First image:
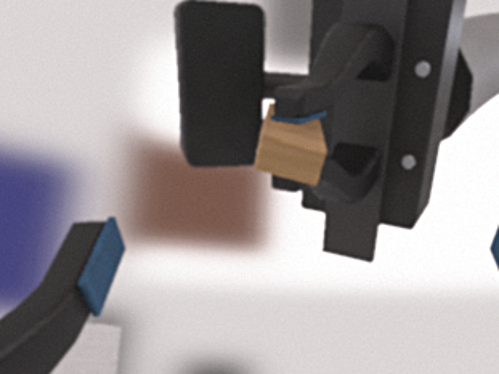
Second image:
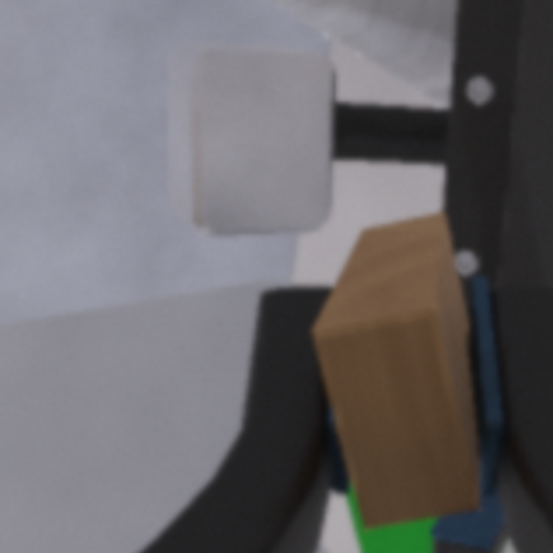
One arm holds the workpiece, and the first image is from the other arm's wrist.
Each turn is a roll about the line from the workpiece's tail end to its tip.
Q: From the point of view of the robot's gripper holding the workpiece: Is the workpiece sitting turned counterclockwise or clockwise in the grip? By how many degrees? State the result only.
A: counterclockwise, 13°

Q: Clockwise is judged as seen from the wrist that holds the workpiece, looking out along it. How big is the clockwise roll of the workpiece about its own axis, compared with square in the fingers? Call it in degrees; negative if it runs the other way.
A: -13

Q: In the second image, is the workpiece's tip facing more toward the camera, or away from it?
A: away

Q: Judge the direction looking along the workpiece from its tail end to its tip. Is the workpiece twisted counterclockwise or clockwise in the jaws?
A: counterclockwise
